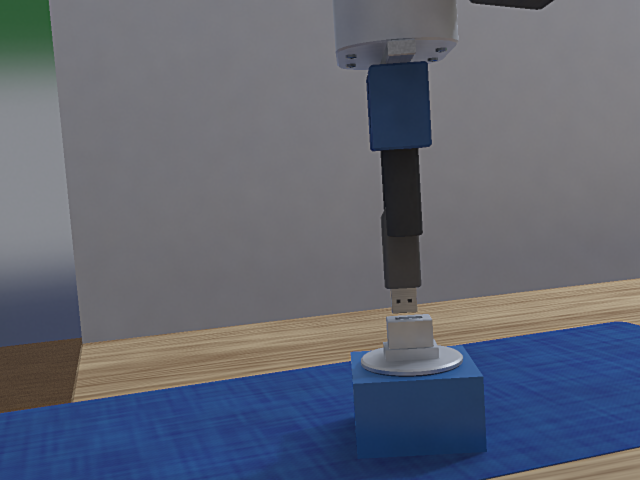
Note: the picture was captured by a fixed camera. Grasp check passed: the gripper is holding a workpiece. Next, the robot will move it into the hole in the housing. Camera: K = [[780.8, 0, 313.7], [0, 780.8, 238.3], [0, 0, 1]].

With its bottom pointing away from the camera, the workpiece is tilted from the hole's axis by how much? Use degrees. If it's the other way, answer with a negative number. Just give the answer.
0.0
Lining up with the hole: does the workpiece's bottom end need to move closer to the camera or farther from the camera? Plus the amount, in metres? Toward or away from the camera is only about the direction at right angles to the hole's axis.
Unclear from this view: probably between 0.007 m closer and 0.003 m farther. I'd look again from closer, or from another side.
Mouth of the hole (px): x=408, y=317
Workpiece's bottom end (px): x=404, y=312
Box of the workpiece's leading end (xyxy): [391, 310, 417, 313]
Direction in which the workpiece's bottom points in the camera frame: [0.07, 0.99, 0.10]
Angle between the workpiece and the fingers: 0.0°
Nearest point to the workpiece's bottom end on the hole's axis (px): x=408, y=311
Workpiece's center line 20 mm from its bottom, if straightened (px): x=402, y=270
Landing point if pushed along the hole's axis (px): x=404, y=318
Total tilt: 0.0°
